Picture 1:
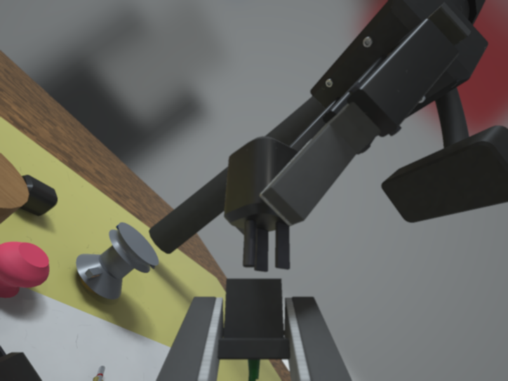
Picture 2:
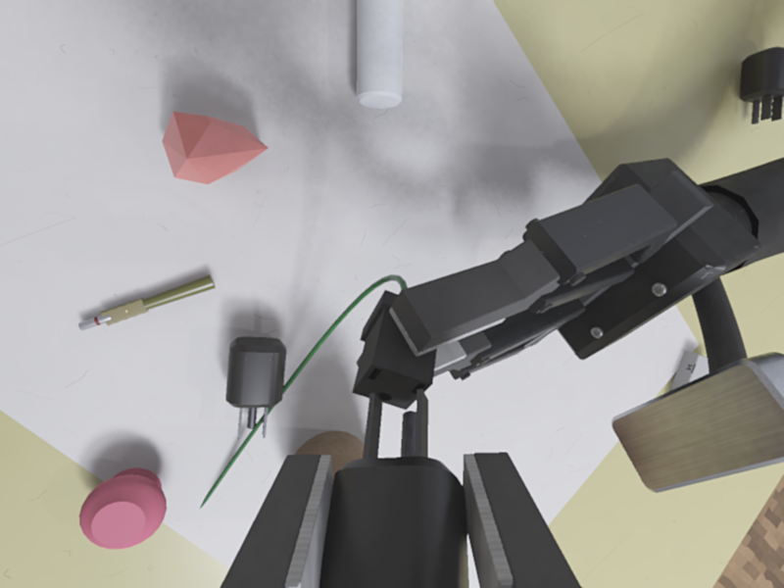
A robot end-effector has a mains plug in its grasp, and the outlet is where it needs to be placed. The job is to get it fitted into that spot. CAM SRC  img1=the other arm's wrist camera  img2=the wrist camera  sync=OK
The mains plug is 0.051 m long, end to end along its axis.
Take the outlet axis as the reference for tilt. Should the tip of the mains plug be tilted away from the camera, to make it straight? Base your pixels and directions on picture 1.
No

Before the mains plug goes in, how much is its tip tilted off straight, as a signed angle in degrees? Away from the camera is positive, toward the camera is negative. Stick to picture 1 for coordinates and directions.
+5°

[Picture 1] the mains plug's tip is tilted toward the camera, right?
no

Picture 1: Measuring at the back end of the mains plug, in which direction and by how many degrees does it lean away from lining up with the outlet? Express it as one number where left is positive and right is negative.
-2°

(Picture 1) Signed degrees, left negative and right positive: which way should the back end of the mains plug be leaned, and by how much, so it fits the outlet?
-2°

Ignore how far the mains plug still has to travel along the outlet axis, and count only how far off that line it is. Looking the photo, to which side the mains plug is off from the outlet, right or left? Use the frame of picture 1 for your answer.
Right

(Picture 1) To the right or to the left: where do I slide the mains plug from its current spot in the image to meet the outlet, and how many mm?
To the left, 3 mm

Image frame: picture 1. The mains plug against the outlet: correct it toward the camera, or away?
away

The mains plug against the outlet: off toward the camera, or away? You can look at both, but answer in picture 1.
toward the camera
